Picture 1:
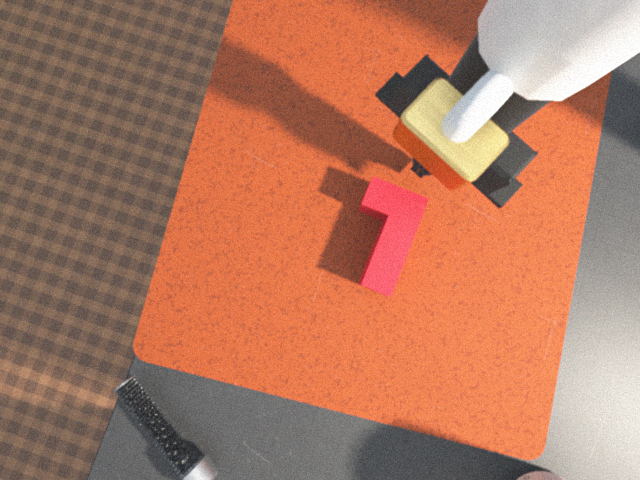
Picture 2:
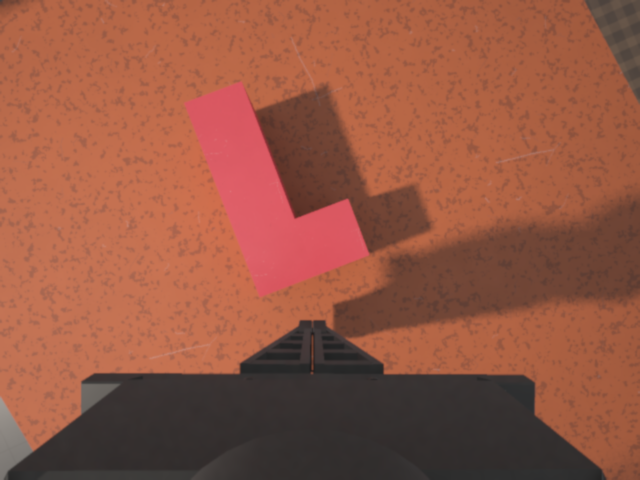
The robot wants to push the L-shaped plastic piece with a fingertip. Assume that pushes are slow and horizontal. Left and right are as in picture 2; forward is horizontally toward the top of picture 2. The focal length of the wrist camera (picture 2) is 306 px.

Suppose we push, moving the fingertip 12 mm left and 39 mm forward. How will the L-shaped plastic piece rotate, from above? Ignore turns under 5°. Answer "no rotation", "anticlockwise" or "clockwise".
no rotation
